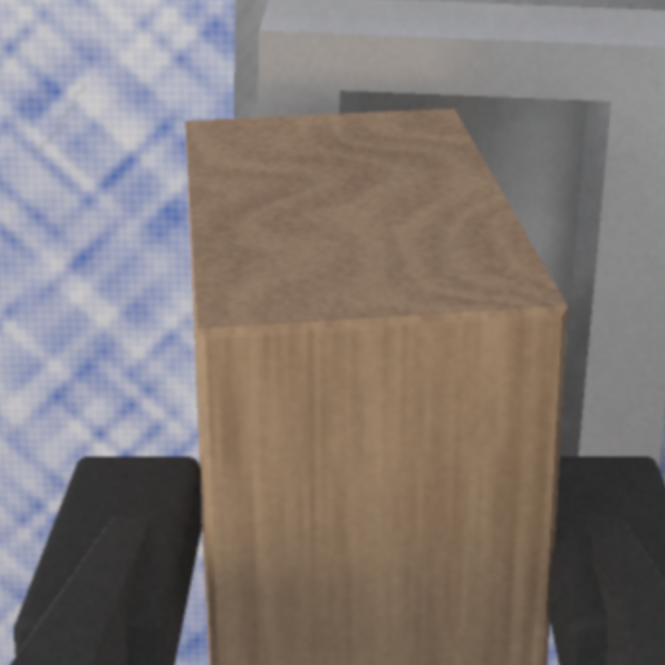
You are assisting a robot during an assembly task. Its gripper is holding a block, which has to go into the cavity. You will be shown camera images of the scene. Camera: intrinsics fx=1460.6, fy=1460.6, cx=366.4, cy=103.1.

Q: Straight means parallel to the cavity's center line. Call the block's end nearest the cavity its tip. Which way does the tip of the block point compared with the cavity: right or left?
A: Left

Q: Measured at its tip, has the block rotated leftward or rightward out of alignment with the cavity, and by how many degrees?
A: Leftward, 8°

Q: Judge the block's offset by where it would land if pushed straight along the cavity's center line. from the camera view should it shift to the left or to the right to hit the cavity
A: to the right

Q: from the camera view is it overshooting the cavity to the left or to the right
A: to the left

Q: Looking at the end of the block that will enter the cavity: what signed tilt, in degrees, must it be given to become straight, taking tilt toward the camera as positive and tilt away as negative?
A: -3°

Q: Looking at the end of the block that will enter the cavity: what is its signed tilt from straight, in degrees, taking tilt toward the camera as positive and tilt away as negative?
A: 3°

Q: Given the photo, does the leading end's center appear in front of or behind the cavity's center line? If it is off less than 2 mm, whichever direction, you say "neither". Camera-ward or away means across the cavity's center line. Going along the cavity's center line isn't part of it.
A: neither

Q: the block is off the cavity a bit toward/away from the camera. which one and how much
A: toward, 1 mm

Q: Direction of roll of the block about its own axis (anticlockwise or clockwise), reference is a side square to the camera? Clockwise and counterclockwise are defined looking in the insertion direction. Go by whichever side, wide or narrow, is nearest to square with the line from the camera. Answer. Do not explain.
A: Clockwise

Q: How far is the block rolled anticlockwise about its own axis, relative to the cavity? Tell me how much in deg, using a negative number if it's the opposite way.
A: 2
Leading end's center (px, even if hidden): (322, 330)
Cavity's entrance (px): (461, 316)
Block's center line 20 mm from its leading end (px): (349, 449)
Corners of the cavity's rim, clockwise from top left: (339, 90), (611, 101), (572, 522), (324, 512)
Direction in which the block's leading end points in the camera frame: [-0.14, -0.33, 0.93]
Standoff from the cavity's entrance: 0.4 cm
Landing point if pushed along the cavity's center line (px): (324, 309)
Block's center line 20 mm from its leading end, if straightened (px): (312, 440)
